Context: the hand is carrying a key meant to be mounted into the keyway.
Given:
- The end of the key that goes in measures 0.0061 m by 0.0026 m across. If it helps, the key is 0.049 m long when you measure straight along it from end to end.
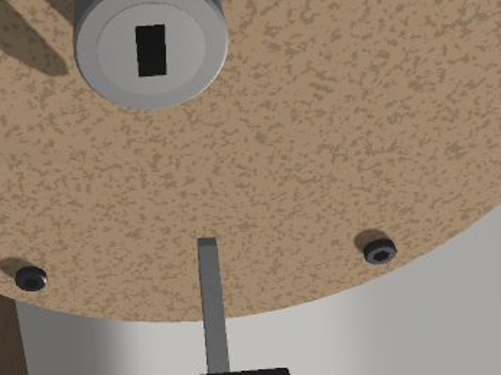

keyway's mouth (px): (151, 51)
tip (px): (206, 241)
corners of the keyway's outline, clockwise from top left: (134, 26), (164, 23), (166, 74), (138, 77)
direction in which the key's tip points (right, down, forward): [-0.02, -0.81, 0.58]
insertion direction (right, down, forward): [-0.06, -0.76, 0.64]
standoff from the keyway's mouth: 1.6 mm
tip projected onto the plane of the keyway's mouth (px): (204, 232)
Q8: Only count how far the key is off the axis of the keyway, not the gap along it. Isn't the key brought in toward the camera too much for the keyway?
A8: No
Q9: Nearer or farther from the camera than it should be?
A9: farther
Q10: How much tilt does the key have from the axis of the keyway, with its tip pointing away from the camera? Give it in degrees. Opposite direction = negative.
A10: -4
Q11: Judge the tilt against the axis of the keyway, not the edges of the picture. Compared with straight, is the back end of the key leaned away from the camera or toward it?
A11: Away from the camera
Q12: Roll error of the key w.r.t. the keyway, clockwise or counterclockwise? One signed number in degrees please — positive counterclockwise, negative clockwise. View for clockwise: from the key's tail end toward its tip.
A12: 0
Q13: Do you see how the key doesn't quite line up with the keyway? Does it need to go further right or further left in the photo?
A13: It needs to go further left.
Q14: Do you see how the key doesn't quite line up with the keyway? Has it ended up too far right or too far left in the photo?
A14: It's ended up too far right.
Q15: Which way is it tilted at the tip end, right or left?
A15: right
